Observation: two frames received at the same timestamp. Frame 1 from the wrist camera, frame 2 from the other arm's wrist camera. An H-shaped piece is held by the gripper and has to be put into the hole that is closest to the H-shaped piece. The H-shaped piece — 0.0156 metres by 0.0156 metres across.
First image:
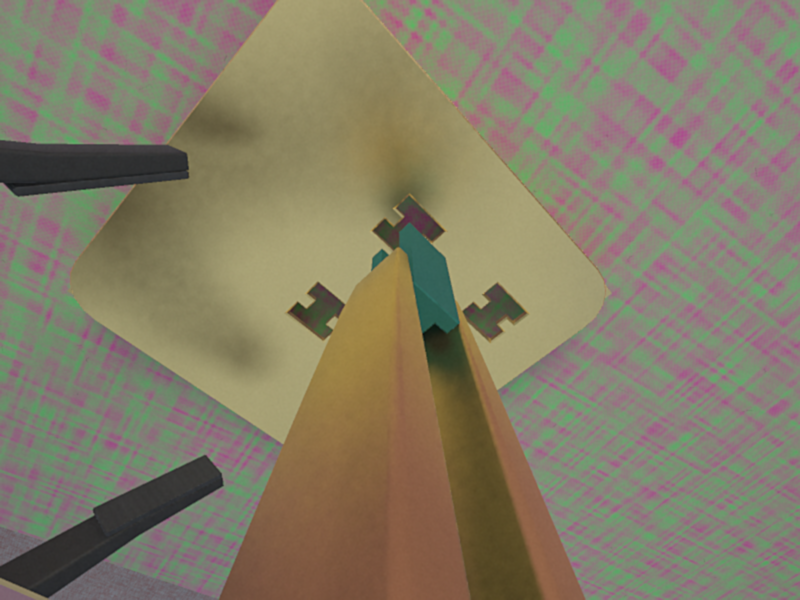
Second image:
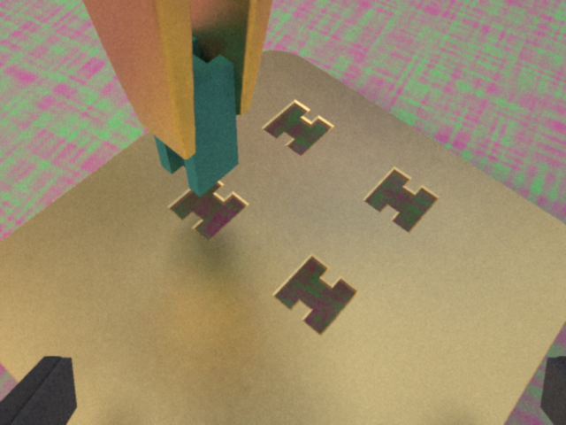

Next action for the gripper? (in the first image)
It's lined up and straight, so guide it straight in.
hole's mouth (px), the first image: x=408, y=231
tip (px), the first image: x=409, y=256
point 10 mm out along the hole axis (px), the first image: x=409, y=243
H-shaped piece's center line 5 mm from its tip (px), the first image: x=409, y=263
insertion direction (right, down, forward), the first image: [-0.02, -0.49, 0.87]
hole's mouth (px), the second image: x=208, y=205
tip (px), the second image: x=200, y=165
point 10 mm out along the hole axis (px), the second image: x=205, y=188
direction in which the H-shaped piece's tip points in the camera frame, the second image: [-0.04, 0.53, 0.85]
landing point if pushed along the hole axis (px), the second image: x=206, y=206
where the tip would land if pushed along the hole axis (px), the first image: x=407, y=230
